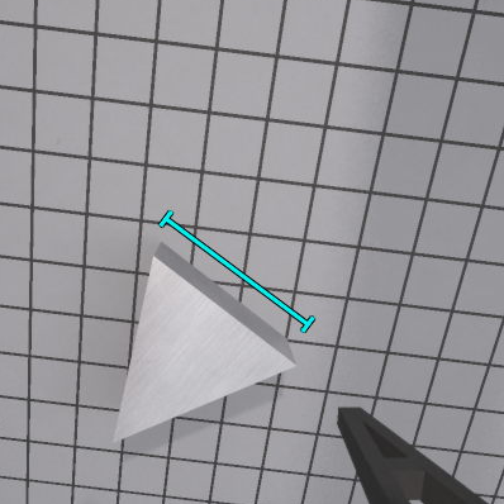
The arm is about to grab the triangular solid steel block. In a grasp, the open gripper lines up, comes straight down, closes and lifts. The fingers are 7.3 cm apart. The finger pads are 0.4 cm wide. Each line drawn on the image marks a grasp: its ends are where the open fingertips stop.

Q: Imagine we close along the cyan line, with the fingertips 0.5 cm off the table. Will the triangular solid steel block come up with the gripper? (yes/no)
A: no
